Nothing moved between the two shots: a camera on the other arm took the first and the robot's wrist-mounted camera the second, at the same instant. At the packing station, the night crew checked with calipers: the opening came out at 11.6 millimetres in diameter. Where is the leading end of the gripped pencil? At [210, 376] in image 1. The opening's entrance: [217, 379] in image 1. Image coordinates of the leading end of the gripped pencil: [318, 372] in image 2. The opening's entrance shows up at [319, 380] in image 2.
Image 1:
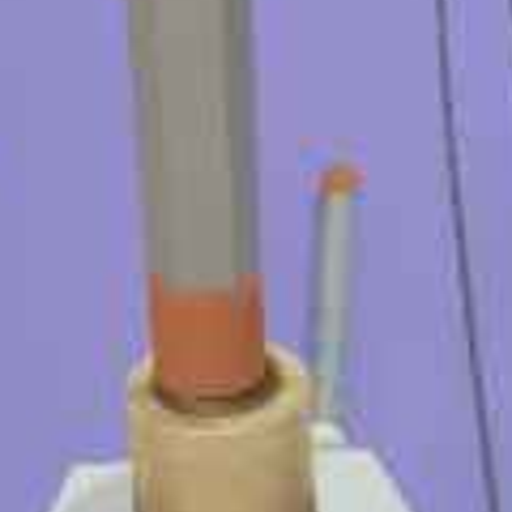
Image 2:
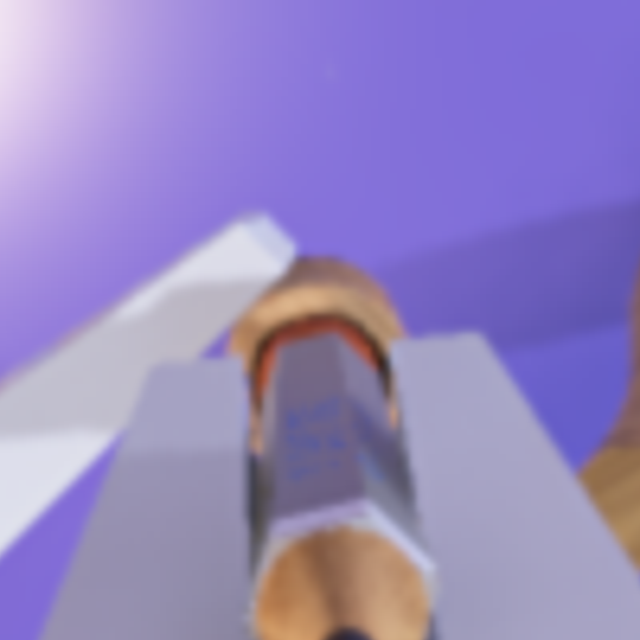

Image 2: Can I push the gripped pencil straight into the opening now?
No. Move the gripped pencil 1 mm down in the image. Then guide it straight in.
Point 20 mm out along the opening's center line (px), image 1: [206, 178]
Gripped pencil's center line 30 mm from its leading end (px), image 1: [191, 61]
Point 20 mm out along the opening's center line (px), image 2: [322, 411]
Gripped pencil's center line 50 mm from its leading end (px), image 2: [327, 460]
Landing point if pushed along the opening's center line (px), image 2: [318, 372]
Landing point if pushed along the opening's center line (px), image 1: [210, 377]
